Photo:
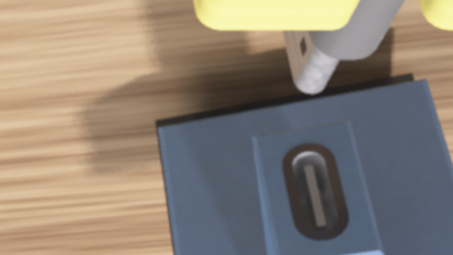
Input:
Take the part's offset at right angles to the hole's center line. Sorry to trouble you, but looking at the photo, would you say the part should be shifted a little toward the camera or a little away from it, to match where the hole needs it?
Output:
toward
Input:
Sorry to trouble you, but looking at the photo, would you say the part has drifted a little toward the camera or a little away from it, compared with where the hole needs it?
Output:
away
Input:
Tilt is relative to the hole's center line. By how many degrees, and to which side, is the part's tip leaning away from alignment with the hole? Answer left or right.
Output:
19 degrees, left
